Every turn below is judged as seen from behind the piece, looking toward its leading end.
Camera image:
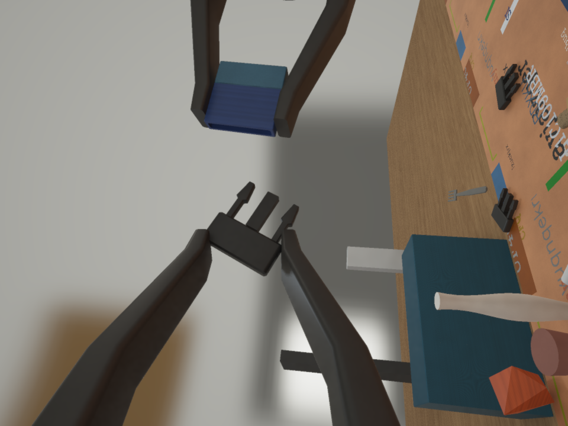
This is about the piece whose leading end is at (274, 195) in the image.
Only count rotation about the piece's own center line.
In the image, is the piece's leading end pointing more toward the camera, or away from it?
Away
